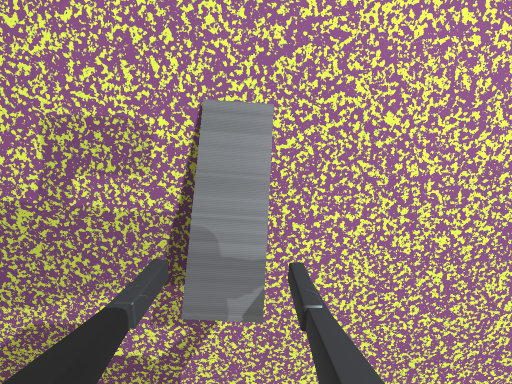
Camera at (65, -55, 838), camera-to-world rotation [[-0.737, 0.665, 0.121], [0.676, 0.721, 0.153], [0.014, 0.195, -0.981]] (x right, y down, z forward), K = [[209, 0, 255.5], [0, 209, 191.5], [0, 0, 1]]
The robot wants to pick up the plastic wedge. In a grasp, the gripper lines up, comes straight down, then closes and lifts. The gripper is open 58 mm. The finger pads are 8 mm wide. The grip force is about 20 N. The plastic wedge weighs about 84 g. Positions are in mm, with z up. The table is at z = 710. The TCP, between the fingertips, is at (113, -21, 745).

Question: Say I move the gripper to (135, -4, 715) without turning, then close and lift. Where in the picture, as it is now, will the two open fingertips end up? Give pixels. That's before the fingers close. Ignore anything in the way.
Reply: (183, 282) and (271, 284)

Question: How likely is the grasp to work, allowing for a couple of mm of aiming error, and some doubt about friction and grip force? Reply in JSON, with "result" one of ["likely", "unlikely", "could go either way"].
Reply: {"result": "could go either way"}
